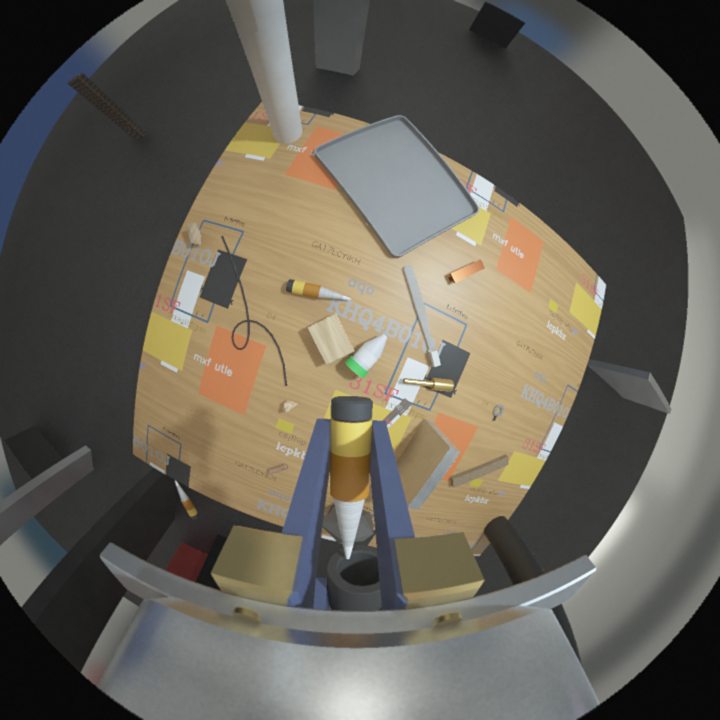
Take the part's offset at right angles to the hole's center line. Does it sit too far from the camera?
Yes.
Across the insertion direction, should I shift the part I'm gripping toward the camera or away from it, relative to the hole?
I should shift it toward the camera.
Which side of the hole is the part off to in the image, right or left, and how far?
Left, 7 mm
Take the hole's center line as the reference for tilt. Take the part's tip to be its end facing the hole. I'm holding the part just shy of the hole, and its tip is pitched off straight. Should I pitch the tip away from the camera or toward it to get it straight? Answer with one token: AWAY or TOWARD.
AWAY
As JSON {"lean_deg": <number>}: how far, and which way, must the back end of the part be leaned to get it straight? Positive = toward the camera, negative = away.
{"lean_deg": 6.2}
